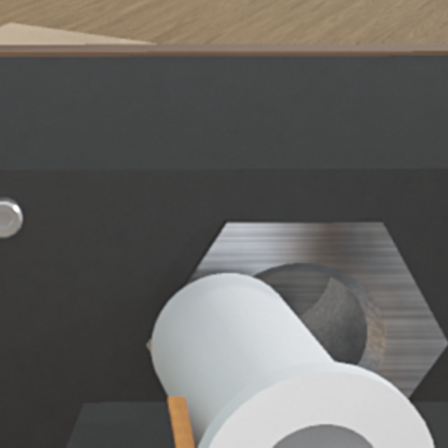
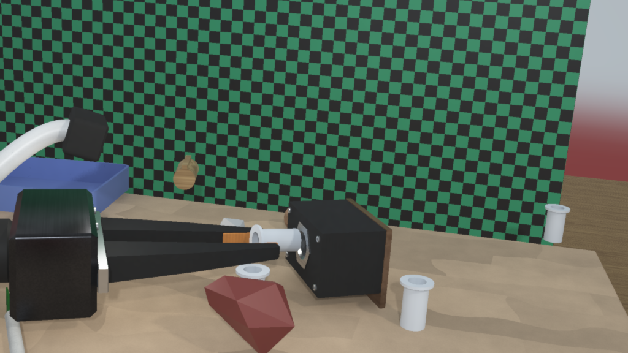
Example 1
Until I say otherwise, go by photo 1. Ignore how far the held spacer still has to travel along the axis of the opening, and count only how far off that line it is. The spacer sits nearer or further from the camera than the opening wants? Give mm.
Nearer, 3.9 mm.
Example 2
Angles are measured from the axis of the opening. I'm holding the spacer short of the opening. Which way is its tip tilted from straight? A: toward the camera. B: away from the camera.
B
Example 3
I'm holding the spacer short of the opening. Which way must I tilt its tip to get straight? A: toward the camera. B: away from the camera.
A
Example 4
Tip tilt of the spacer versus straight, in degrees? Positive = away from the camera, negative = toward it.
+2°
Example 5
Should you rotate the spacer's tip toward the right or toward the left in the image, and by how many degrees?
Toward the right, 9°
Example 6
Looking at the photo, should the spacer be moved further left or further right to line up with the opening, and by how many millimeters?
Further right, 8.0 mm
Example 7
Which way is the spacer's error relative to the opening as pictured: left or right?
Left
